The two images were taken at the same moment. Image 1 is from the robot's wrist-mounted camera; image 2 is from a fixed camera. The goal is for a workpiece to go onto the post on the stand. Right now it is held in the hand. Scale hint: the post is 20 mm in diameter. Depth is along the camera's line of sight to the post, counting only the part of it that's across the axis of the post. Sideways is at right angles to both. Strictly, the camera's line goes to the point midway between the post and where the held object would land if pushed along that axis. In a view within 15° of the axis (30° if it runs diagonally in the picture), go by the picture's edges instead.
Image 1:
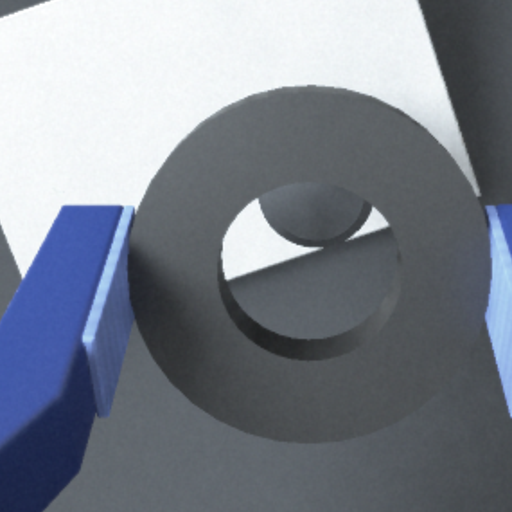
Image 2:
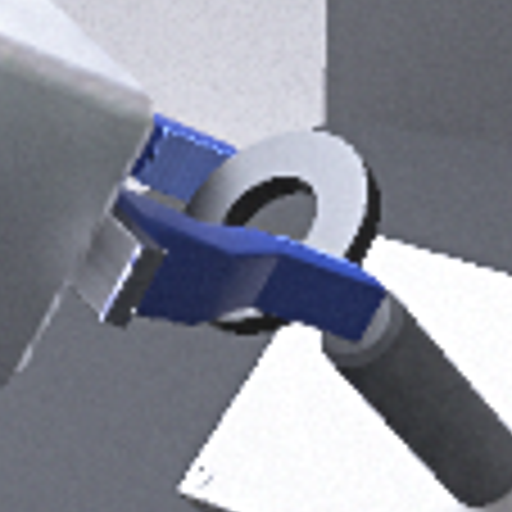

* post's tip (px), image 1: (316, 194)
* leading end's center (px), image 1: (309, 256)
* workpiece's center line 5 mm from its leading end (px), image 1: (309, 269)
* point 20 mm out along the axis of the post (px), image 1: (317, 232)
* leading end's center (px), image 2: (282, 240)
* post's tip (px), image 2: (356, 322)
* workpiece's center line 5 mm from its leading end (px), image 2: (269, 226)
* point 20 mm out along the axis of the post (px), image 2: (308, 267)
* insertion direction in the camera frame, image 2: [0.40, 0.44, 0.80]
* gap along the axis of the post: 0.0289 m
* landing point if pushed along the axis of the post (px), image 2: (353, 320)
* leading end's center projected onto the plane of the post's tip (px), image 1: (309, 195)
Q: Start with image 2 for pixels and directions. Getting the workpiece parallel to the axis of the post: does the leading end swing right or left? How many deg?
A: 0 degrees
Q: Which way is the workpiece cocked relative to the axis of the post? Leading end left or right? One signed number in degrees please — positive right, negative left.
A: 0
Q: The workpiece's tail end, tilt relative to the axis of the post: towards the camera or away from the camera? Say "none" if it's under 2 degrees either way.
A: none
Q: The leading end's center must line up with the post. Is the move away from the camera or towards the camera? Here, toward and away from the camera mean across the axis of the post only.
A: towards
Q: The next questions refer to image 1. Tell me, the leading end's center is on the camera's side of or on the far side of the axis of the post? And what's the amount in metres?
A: far side, 0.0003 m
